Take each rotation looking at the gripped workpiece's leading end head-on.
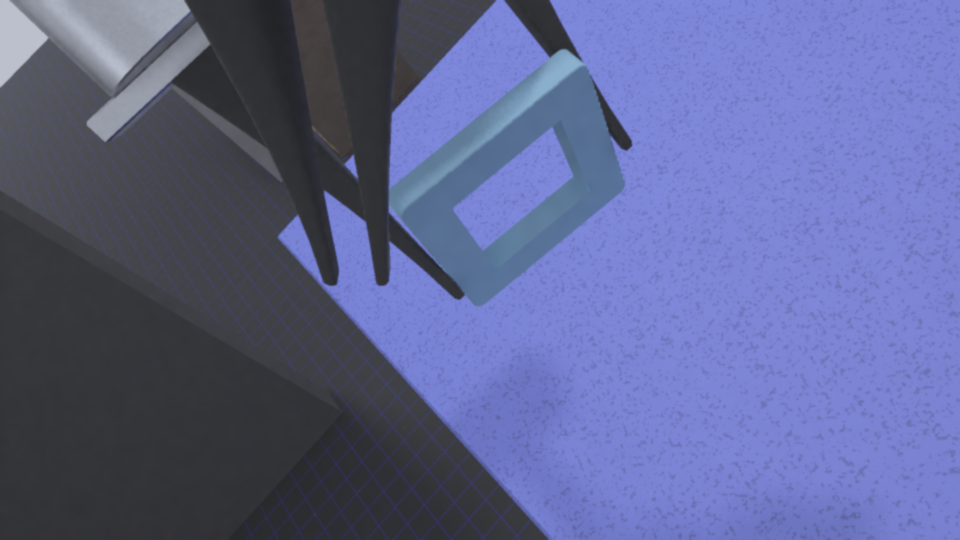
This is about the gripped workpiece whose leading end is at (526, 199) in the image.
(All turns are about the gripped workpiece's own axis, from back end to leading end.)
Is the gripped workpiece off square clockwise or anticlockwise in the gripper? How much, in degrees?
4° clockwise
